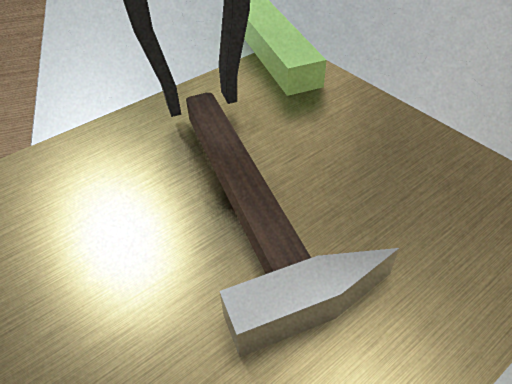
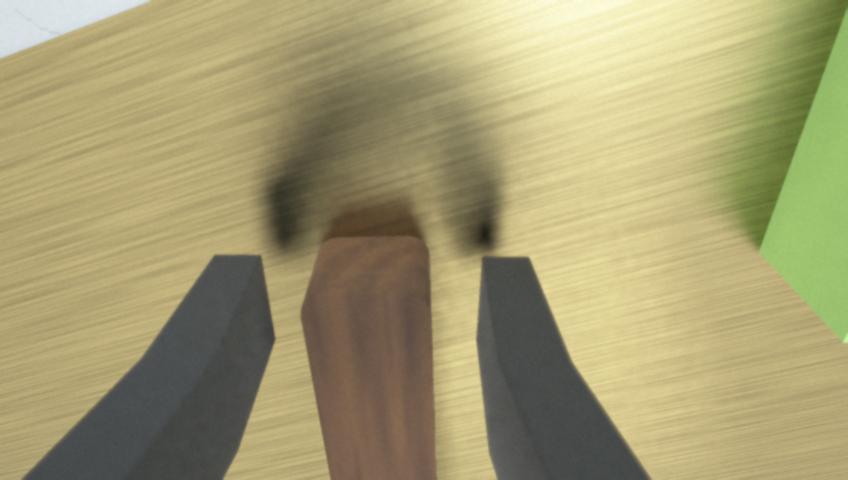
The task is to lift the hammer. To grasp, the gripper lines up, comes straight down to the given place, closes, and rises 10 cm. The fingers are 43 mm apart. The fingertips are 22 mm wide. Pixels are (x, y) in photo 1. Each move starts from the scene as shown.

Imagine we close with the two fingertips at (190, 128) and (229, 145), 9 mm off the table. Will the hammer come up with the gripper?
No.

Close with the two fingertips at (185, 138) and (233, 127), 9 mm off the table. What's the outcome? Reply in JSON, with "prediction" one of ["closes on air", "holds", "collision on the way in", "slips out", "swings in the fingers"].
{"prediction": "swings in the fingers"}
